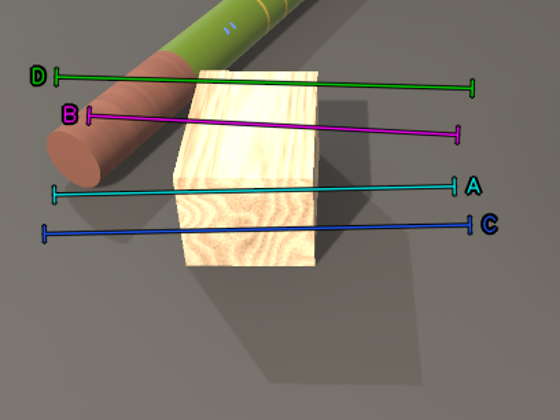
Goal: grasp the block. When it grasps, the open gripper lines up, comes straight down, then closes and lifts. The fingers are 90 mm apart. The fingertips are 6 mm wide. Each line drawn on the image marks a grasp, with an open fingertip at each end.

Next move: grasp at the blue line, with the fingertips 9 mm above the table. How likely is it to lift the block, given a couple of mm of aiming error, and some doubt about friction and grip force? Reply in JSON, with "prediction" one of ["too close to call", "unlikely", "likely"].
{"prediction": "likely"}
